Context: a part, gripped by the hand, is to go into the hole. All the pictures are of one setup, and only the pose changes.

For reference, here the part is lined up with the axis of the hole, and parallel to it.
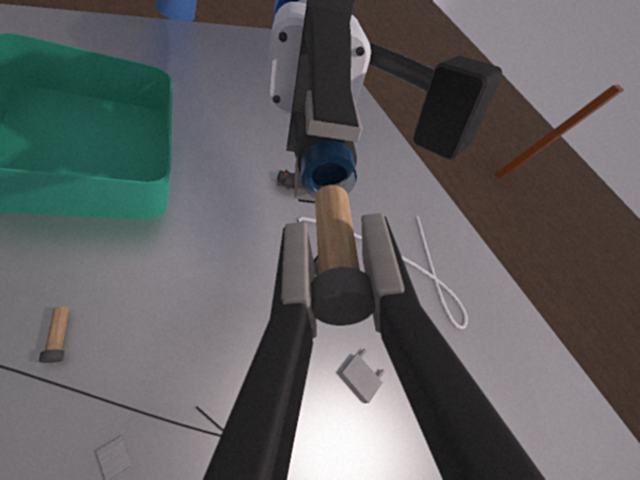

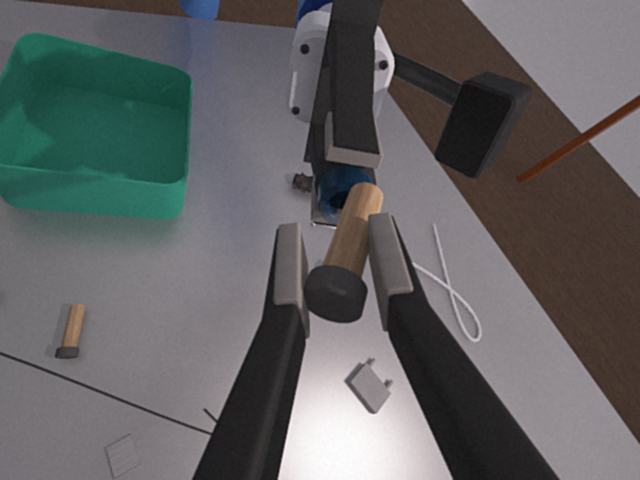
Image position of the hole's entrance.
(346, 206)
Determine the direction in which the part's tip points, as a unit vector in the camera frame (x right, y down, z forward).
[0.32, -0.71, 0.63]
